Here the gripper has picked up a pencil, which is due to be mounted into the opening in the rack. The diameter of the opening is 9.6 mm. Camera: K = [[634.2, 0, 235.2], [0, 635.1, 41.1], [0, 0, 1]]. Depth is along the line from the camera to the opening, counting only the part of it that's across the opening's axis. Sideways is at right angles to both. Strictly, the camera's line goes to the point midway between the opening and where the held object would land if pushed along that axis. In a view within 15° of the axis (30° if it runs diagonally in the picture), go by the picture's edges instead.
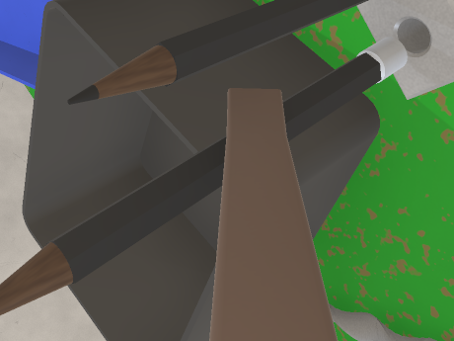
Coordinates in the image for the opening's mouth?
[411, 36]
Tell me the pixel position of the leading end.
[394, 51]
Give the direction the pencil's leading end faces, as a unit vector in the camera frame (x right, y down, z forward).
[0.72, -0.35, 0.61]
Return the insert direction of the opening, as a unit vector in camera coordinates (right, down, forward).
[0.70, -0.28, 0.66]
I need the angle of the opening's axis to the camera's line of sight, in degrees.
35°
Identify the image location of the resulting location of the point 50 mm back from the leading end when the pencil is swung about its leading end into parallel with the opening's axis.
[267, 121]
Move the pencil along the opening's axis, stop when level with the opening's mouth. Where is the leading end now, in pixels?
[402, 47]
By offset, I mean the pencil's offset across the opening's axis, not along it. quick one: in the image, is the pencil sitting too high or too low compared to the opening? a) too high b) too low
b
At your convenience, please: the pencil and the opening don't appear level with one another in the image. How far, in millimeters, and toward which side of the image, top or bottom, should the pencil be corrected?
Toward the top, 1.2 mm
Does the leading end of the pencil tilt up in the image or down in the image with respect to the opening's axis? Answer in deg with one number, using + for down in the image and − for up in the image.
-2
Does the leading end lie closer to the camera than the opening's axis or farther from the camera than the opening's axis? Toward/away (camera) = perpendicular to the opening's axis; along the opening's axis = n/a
Farther
